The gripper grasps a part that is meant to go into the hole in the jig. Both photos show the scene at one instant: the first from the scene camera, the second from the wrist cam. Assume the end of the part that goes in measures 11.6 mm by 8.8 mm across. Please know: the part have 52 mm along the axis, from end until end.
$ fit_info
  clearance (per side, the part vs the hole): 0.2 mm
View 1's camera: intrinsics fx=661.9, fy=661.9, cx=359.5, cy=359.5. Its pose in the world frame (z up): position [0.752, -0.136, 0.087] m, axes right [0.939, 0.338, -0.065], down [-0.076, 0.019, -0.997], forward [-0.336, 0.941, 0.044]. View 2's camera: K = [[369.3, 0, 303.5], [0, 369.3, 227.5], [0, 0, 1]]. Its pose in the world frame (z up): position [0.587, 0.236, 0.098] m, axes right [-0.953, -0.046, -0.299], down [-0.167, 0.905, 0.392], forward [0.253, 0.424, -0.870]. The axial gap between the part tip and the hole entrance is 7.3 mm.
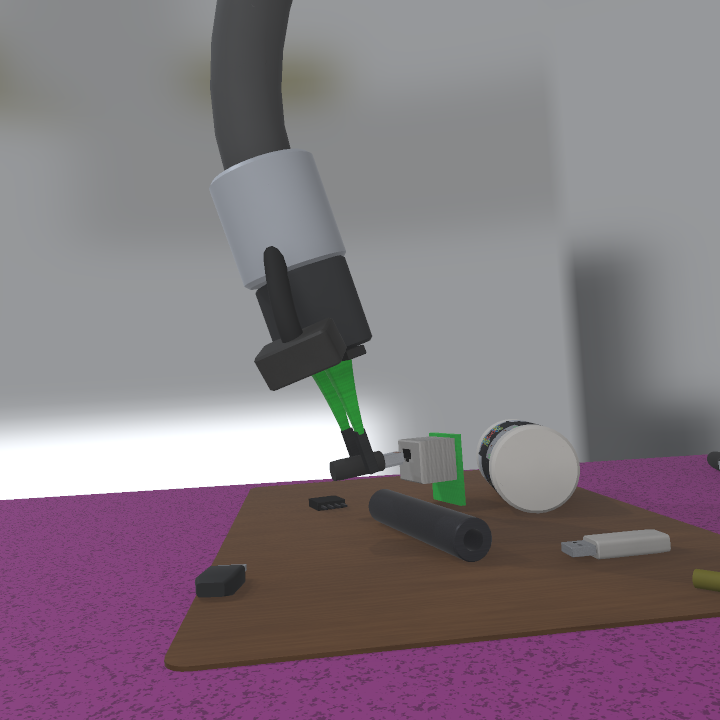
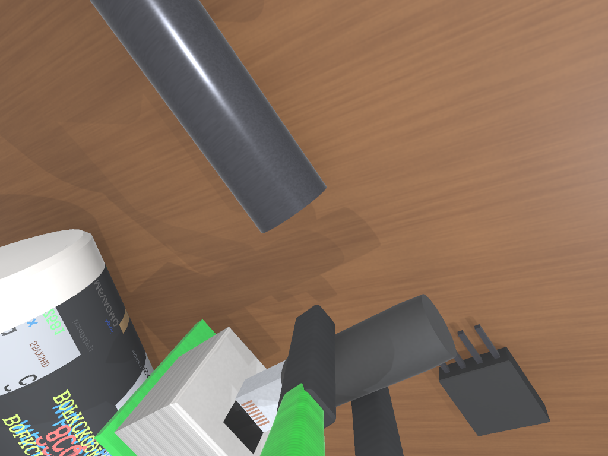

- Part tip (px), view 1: [400, 456]
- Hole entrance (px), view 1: [406, 453]
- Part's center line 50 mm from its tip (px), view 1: [334, 470]
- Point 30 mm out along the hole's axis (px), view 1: [369, 458]
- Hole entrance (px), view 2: [244, 426]
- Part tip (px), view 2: [253, 405]
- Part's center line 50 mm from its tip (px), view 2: [431, 327]
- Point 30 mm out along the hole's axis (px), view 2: [329, 393]
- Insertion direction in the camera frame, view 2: [-0.72, 0.51, 0.48]
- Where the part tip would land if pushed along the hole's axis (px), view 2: [235, 413]
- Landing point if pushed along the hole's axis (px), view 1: [409, 455]

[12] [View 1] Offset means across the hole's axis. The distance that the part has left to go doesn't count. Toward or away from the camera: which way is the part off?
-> Toward the camera

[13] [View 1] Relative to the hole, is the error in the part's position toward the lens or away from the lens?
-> Toward the lens

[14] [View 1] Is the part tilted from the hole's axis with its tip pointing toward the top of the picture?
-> Yes

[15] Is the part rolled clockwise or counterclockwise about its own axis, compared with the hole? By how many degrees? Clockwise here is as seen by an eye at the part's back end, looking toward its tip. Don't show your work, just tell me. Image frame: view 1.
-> 0°

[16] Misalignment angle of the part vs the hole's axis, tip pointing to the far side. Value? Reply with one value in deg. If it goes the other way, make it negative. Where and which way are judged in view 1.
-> -4

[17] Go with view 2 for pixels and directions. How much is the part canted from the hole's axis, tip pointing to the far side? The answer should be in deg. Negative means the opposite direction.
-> -7

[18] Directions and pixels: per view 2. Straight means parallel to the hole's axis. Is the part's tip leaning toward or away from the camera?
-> It's leaning toward the camera.
